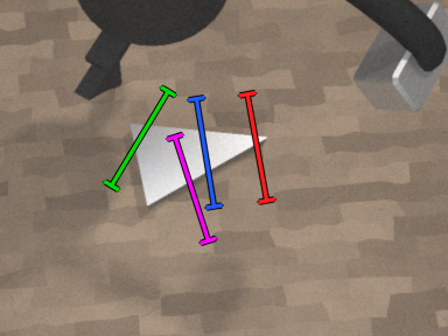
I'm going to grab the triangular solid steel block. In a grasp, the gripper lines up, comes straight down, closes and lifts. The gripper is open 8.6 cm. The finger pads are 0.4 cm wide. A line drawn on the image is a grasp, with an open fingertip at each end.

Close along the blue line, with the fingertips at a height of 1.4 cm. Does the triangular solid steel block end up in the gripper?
Yes
